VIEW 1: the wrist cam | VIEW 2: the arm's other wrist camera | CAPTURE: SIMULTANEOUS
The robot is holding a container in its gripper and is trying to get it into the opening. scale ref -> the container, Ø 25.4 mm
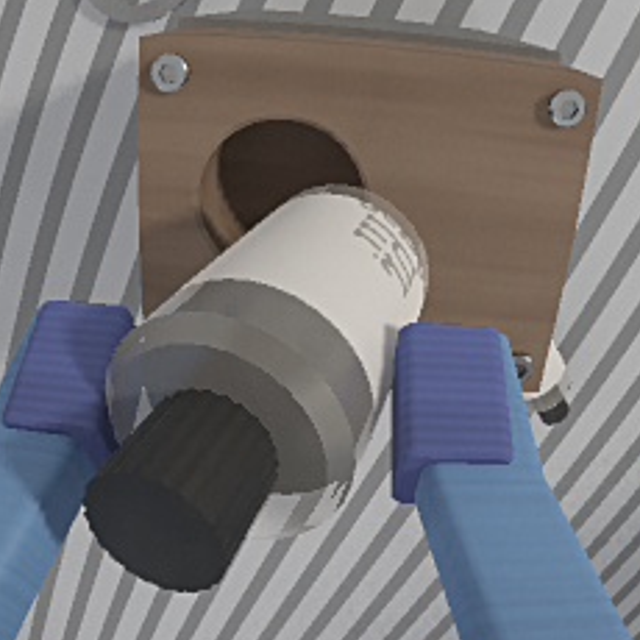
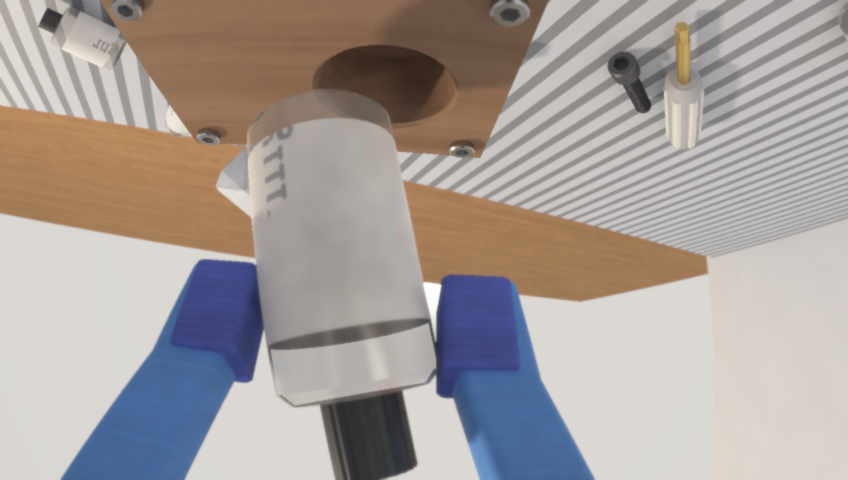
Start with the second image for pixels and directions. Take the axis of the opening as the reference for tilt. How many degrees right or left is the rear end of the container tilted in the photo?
14° right.

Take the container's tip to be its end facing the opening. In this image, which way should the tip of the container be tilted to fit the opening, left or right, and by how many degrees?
Right, 14 degrees

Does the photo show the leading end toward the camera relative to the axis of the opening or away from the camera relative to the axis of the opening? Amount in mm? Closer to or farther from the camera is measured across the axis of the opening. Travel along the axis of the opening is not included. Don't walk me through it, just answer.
Toward, 3.7 mm

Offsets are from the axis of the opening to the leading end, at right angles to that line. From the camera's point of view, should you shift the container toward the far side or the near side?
The far side

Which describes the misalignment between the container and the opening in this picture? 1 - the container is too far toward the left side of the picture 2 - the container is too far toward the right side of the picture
1

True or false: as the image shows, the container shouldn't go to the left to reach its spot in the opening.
True
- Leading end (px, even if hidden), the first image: (345, 264)
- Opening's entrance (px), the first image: (280, 203)
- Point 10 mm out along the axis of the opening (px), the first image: (272, 223)
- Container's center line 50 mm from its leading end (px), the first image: (196, 472)
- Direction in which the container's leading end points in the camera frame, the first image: [0.22, -0.37, 0.90]
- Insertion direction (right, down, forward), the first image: [-0.02, -0.39, 0.92]
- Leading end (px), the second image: (317, 124)
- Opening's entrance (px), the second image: (385, 91)
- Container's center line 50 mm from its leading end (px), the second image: (365, 419)
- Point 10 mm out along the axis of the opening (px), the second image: (381, 135)
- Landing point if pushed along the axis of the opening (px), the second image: (326, 73)
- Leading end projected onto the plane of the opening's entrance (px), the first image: (346, 238)
